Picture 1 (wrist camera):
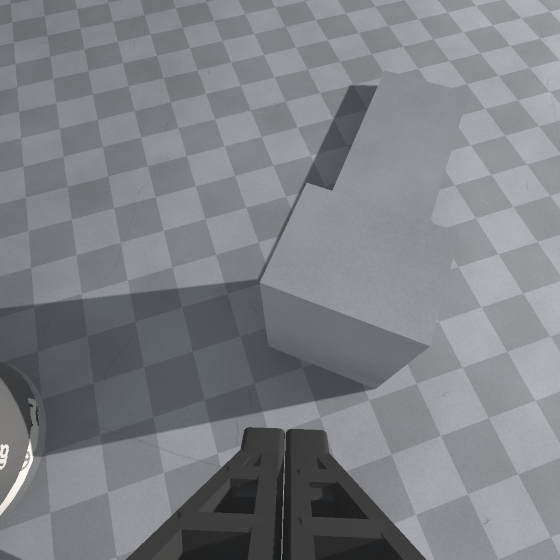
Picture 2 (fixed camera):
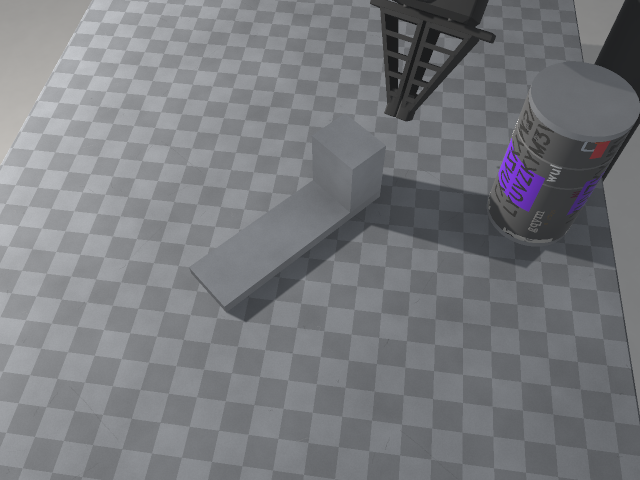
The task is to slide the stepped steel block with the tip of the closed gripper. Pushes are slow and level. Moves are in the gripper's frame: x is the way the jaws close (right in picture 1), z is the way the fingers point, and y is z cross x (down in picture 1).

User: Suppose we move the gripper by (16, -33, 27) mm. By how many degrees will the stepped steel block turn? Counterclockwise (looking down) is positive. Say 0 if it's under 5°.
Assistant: 0

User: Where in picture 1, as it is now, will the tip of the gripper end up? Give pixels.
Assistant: (345, 299)

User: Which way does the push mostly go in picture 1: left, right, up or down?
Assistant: up
